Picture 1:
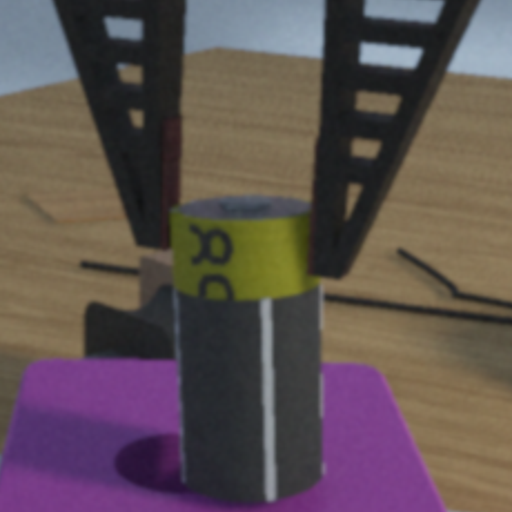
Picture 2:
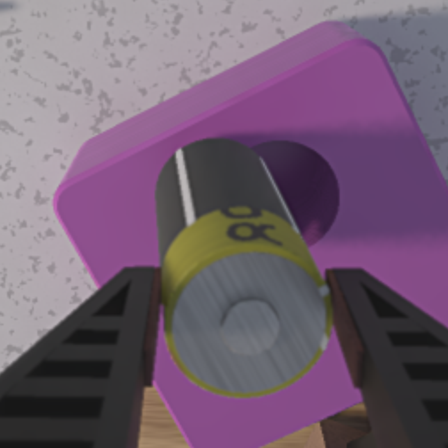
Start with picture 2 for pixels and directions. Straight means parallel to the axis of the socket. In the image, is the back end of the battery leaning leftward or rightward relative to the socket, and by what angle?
Rightward, 5°
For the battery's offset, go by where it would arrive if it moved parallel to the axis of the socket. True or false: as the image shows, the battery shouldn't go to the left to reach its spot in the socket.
True
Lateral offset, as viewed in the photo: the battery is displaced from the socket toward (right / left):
Left
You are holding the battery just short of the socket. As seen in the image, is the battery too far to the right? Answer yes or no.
No
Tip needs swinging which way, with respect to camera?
Away from the camera.
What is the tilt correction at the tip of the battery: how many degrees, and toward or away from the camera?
3° away from the camera
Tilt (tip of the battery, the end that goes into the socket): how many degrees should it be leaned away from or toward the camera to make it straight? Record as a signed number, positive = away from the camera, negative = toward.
3°
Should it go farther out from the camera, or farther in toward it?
Farther out from the camera, 4.2 mm.
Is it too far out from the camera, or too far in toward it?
Too far in toward the camera, 4.2 mm.
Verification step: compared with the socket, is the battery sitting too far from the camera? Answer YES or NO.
NO
